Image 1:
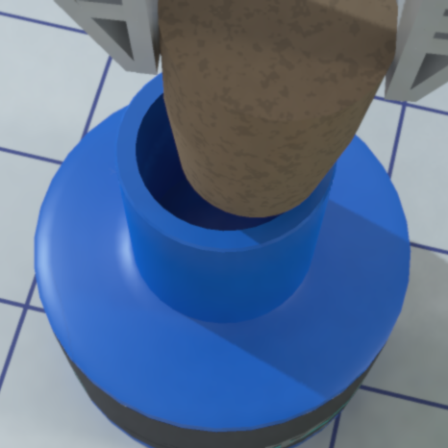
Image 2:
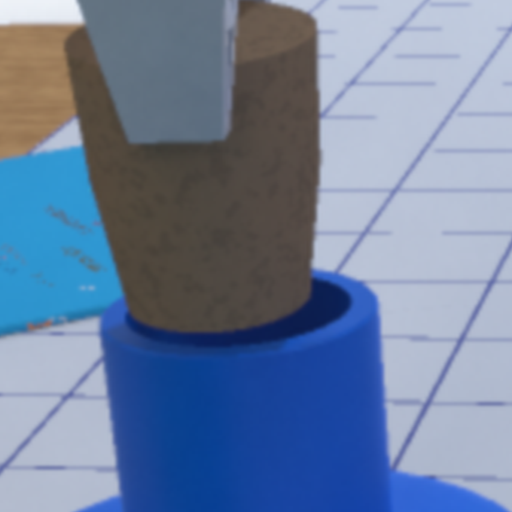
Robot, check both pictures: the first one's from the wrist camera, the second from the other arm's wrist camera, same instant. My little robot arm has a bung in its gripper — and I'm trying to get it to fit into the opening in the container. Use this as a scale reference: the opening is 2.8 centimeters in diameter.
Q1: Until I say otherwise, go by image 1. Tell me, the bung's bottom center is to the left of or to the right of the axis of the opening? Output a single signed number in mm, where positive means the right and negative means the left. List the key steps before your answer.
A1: Bottom at (252, 150), opening at (226, 148)
Gap along the axis ≈ 2.9 mm
Pushed straight in, it lands at (251, 160)
Its miss has a component of 26.4 px to the right
Scale that way ≈ 6.48 px/mm
Offset = 26.4 / 6.48 = 4.1 mm
=> +4.1
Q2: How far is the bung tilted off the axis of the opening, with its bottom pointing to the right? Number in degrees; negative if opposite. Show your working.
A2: Bottom at (252, 150)
30 mm back along its center line: (278, 21)
If it were straight, that would be at (263, 21)
The difference has a component of 14.5 px to the right
At about 8.39 px/mm, that's 14.5 / 8.39 = 1.7 mm
Its rear end leans asin(1.7 / 30) = 3° that way, so its bottom points to the left
=> -3
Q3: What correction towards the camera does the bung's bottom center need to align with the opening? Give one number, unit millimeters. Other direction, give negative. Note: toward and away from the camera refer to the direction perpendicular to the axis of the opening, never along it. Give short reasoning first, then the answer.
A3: Image 1: bottom at (252, 150), opening at (226, 148)
Image 2: bottom at (218, 296), opening at (238, 308)
Let g be the gap along the axis, d the offset away from image 1's camera, and s the offset to the right in image 1
s ≈ 4.1 mm
In image 1 it looks -0.2 mm out along the axis: 0.5 g + 0.86 d - 0.02 s = -0.2
In image 2 it looks 1.6 mm out along the axis: 0.95 g - 0.03 d - 0.31 s = 1.6
Solving: g = 3.0 mm, d = -1.9 mm
=> -1.9
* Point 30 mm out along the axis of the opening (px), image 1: (230, 22)
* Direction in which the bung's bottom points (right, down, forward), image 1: [-0.09, 0.31, 0.95]
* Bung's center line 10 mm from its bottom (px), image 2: (210, 216)
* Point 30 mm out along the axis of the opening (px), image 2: (214, 59)
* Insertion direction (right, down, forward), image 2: [0.06, 0.87, 0.49]
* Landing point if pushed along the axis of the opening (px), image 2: (221, 320)
